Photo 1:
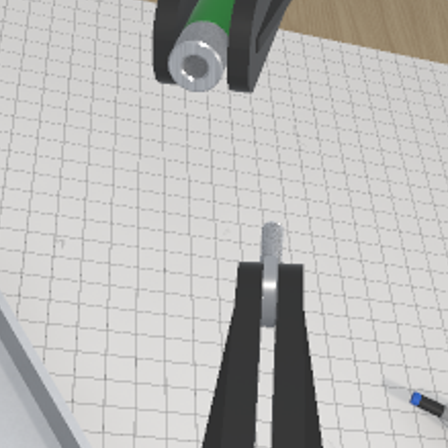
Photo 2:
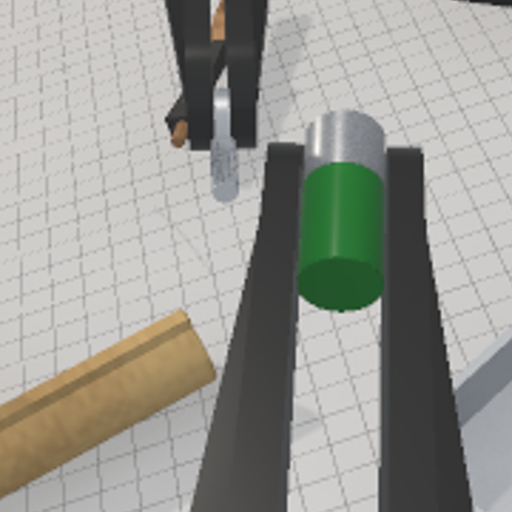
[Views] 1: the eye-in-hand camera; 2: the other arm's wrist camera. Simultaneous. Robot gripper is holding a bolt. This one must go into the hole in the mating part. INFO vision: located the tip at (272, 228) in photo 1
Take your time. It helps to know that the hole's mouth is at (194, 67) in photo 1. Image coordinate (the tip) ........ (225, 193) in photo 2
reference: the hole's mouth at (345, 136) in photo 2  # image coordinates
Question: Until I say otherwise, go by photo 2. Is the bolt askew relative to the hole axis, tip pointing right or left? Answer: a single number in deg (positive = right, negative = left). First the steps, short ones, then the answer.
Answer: Tip at (225, 193)
20 mm back along its center line: (221, 112)
If it were straight, that would be at (236, 98)
The difference has a component of 13.8 px left
At about 6.46 px/mm, that's 13.8 / 6.46 = 2.1 mm
Its tail end leans asin(2.1 / 20) = 6° that way, so its tip points right
Answer: 6

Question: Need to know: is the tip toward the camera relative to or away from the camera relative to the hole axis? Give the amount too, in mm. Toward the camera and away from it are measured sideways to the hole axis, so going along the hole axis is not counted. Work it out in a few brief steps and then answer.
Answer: Photo 2: tip at (225, 193), hole at (345, 136)
Photo 1: tip at (272, 228), hole at (194, 67)
Let g be the gap along the axis, d the offset away from photo 2's camera, and s the offset to the right in photo 2
s ≈ -15.5 mm
In photo 2 it looks -8.8 mm out along the axis: 0.7 g - 0.71 d - 0.05 s = -8.8
In photo 1 it looks 19.6 mm out along the axis: 0.47 g + 0.79 d + 0.39 s = 19.6
Solving: g = 12.0 mm, d = 25.3 mm
Answer: away, 25.3 mm

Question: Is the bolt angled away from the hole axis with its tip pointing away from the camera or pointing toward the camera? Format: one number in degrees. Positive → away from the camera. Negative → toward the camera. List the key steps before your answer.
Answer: Tip at (225, 193)
20 mm back along its center line: (221, 112)
If it were straight, that would be at (236, 98)
The difference has a component of 13.9 px away from the camera
At about 4.66 px/mm, that's 13.9 / 4.66 = 3.0 mm
Its tail end leans asin(3.0 / 20) = 9° that way, so its tip points toward the camera
Answer: -9

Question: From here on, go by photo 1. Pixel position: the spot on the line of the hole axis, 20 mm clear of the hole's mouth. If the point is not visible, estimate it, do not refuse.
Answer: (169, 120)

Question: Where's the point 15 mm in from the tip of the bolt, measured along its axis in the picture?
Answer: (269, 288)

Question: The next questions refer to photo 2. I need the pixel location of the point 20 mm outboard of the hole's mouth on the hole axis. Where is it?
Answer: (349, 32)

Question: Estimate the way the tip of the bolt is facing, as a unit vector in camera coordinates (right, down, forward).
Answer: [0.09, 0.63, -0.77]

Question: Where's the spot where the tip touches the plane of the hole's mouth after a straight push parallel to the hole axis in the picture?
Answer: (218, 256)

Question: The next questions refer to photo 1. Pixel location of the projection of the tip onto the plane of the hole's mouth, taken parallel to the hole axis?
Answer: (281, 193)
